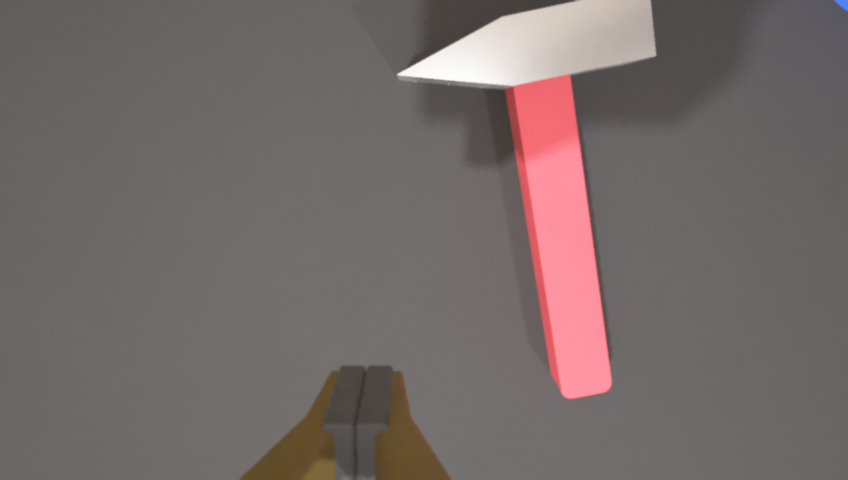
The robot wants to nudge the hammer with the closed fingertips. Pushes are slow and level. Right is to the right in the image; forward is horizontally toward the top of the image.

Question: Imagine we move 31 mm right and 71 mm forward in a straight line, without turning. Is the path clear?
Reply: Yes
